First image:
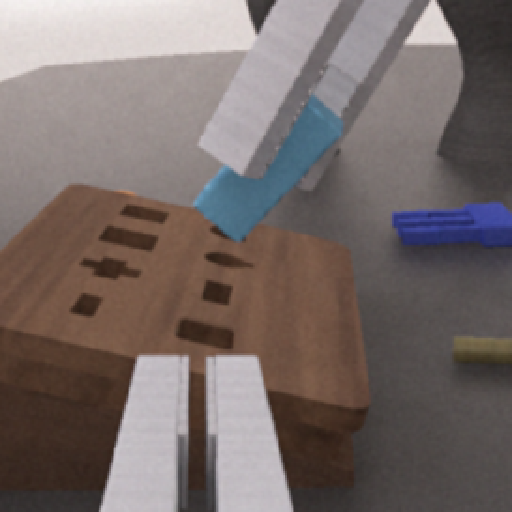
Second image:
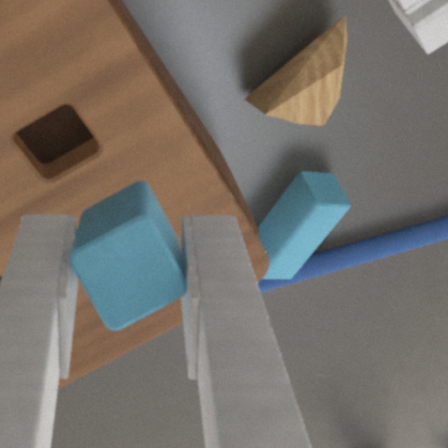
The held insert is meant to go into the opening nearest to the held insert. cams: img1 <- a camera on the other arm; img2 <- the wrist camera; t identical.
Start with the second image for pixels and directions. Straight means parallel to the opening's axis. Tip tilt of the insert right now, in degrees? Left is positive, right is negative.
-4°

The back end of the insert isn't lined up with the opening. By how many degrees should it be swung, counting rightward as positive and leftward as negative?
+4°

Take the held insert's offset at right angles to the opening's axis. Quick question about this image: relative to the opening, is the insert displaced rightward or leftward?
It's displaced rightward.

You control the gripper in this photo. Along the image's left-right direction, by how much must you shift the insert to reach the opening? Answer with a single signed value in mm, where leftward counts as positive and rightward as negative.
+7.4 mm

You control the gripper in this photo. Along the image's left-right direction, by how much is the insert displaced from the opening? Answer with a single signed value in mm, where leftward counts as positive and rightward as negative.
-7.4 mm

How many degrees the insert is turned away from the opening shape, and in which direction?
2° clockwise

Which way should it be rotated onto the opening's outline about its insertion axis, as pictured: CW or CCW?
CCW

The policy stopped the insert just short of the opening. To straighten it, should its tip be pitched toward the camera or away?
Its tip should be pitched toward the camera.

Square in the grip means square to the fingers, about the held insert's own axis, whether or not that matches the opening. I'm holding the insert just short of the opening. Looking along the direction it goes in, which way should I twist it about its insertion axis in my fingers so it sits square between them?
Clockwise
